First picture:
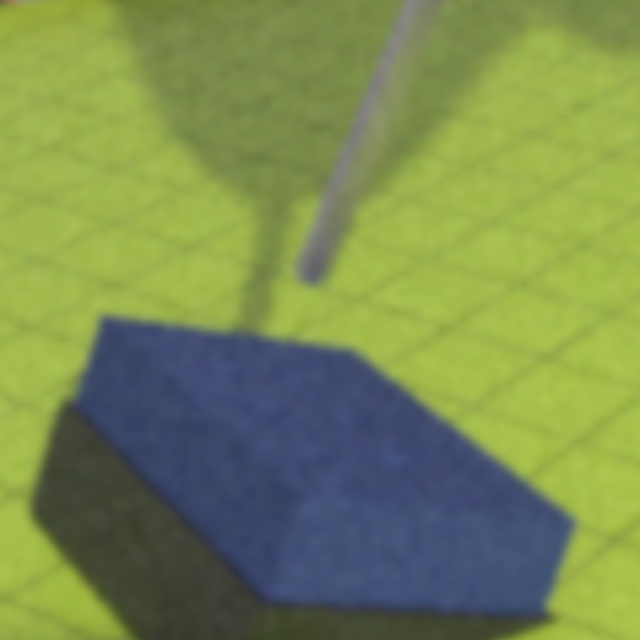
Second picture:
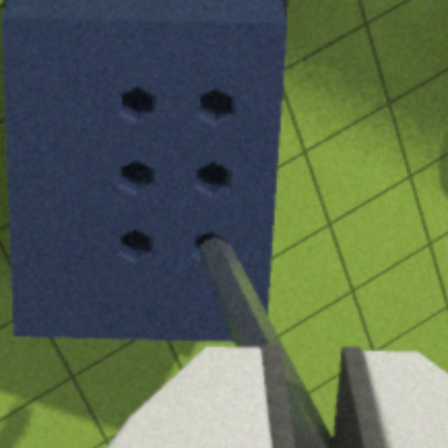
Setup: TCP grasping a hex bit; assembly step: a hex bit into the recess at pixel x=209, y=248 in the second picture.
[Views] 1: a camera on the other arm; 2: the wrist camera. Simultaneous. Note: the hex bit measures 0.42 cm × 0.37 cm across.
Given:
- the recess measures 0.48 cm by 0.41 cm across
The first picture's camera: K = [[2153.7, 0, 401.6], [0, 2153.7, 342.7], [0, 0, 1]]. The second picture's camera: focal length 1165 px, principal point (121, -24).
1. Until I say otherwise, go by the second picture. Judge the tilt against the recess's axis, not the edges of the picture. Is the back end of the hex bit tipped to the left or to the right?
right

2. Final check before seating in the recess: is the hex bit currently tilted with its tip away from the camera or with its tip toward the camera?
It is tilted with its tip 17° away from the camera.

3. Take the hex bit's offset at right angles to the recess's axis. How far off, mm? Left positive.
-0.6 mm

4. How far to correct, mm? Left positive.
0.6 mm

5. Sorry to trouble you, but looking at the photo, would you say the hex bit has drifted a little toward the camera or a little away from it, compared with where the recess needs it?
toward
